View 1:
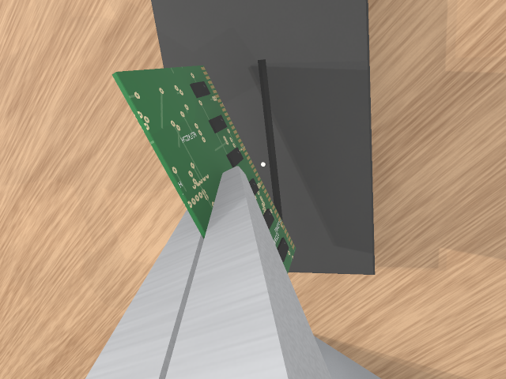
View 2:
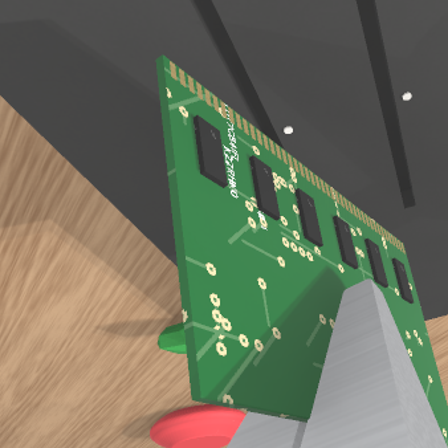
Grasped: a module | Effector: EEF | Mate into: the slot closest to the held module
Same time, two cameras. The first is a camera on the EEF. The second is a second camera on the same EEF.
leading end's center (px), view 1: (250, 162)
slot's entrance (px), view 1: (273, 163)
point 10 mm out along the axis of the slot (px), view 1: (268, 169)
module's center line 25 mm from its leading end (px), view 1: (232, 180)
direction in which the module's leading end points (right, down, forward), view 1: [0.26, -0.33, 0.91]
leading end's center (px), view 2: (311, 174)
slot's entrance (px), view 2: (269, 134)
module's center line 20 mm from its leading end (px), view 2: (328, 251)
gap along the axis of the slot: 10.7 mm
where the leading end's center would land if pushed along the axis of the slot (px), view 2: (303, 137)
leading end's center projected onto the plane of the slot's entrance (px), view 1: (256, 155)
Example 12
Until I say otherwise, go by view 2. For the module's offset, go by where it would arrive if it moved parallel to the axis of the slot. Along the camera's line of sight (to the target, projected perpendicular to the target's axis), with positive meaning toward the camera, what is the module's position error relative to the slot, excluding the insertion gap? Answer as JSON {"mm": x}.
{"mm": -2.8}
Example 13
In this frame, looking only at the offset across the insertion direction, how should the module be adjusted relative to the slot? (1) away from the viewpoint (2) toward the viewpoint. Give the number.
2
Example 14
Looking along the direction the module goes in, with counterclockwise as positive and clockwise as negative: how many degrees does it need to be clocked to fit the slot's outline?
-20°
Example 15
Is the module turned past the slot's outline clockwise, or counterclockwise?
counterclockwise
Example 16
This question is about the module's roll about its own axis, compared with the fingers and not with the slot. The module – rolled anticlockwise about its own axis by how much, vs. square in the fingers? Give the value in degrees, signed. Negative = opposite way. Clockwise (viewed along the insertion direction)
-1
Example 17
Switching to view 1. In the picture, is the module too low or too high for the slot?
It's too high in the picture.
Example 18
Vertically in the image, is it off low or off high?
High
